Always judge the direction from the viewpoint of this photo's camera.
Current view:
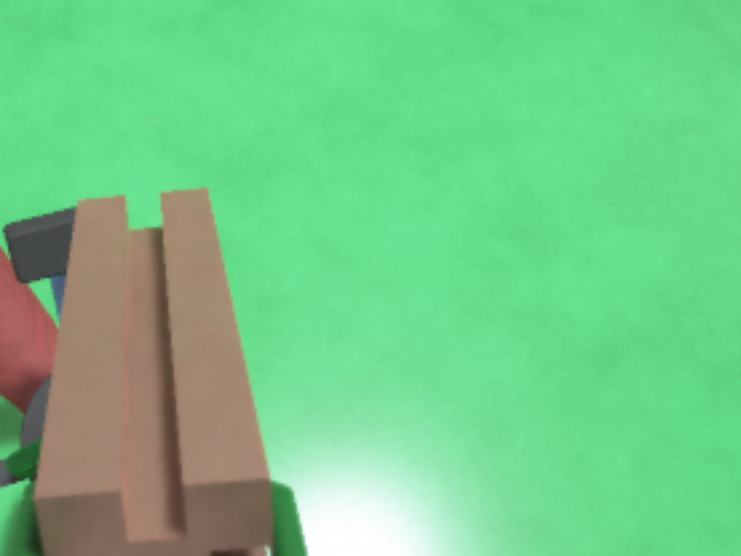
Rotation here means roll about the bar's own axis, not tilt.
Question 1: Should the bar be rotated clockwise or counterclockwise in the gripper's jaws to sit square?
clockwise
